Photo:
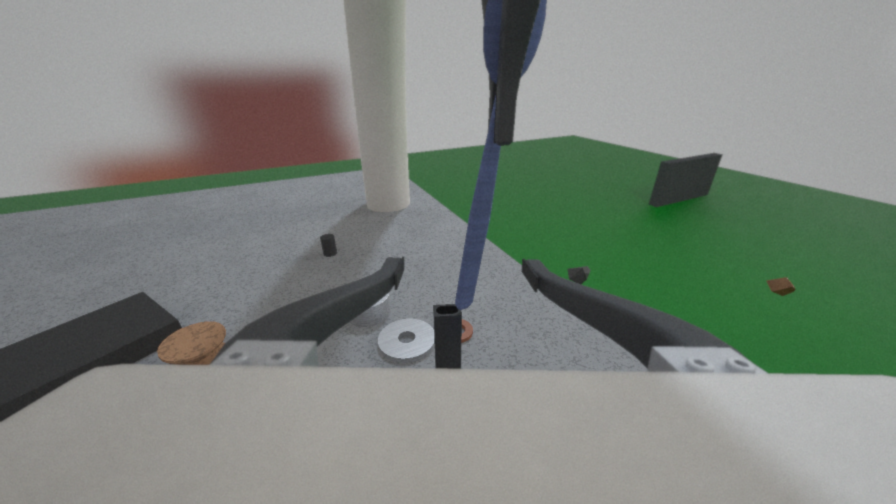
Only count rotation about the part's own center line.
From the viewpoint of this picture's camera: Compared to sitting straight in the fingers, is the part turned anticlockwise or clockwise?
anticlockwise

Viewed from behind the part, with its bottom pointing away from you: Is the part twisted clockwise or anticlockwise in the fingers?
anticlockwise

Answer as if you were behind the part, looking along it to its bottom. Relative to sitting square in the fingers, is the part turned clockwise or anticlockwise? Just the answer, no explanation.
anticlockwise

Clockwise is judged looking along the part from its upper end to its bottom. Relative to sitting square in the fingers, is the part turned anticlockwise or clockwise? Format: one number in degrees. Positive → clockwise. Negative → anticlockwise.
-24.9
